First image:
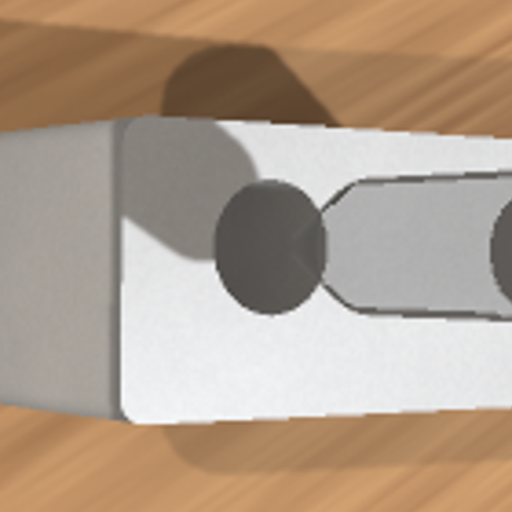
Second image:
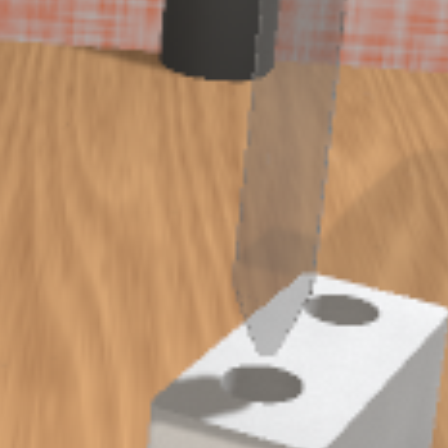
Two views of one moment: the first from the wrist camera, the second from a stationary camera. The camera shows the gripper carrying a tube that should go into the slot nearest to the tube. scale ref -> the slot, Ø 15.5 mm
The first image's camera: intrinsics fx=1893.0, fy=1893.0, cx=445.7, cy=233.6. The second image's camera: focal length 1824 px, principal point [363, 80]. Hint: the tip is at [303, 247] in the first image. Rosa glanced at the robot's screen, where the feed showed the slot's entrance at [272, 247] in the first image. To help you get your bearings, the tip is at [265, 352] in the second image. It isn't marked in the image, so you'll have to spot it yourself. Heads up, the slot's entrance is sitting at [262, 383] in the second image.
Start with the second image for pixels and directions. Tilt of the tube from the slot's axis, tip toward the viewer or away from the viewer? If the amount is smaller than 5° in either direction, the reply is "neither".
neither

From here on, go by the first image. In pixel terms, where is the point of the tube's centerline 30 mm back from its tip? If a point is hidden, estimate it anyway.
[474, 246]

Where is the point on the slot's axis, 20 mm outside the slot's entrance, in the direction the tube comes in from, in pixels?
[376, 246]

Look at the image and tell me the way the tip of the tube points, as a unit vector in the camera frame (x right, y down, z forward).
[-0.62, 0.01, 0.78]

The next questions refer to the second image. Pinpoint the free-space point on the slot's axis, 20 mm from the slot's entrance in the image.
[272, 284]

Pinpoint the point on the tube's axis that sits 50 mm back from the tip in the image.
[293, 95]

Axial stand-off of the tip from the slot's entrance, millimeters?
6.3 mm

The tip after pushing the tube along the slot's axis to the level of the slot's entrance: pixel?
[262, 383]

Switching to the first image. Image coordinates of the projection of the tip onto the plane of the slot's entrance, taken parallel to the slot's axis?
[272, 247]
